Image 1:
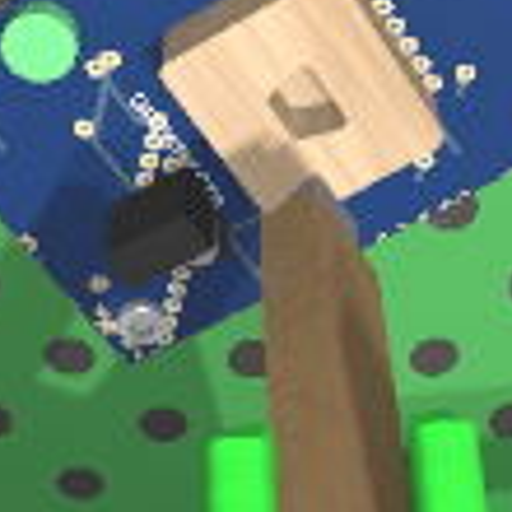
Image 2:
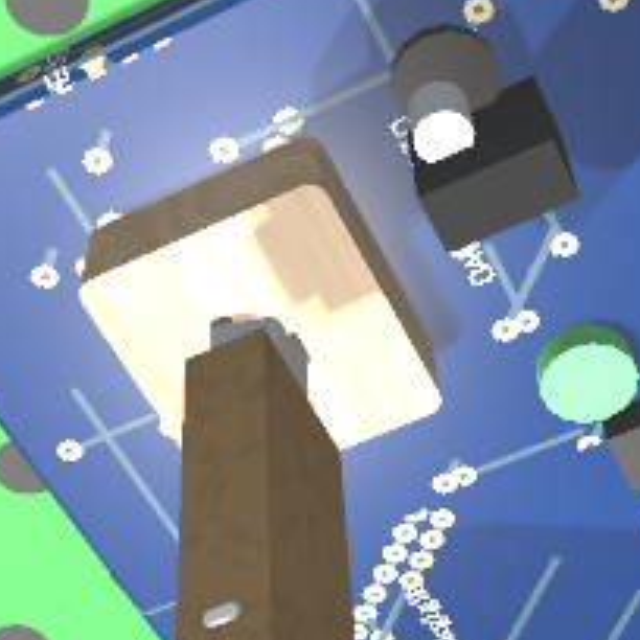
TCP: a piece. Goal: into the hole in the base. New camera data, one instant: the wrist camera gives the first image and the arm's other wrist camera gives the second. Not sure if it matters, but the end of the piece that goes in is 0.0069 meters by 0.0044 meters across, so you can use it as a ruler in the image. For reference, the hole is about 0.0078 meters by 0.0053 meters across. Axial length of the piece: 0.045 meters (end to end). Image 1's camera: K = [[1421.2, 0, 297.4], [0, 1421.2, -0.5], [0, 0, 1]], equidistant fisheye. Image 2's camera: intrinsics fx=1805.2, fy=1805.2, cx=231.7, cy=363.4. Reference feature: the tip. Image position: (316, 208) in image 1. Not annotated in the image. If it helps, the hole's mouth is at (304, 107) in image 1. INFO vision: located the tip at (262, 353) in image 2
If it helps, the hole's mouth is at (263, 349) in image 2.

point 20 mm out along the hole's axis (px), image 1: (317, 235)
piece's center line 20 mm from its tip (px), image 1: (330, 355)
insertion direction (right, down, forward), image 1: [-0.05, -0.44, 0.90]
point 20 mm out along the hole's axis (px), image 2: (268, 538)
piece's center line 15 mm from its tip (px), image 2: (266, 503)
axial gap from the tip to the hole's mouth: 8.3 mm
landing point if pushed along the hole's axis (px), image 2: (261, 282)
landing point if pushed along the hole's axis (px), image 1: (311, 158)
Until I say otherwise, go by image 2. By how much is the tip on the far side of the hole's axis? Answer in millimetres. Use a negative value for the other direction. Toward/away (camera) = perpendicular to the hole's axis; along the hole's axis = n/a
-5.6
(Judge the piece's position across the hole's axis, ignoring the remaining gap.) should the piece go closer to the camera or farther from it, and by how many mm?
farther from the camera, 5.6 mm
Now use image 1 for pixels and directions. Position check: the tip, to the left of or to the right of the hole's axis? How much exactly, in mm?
0.1 mm right
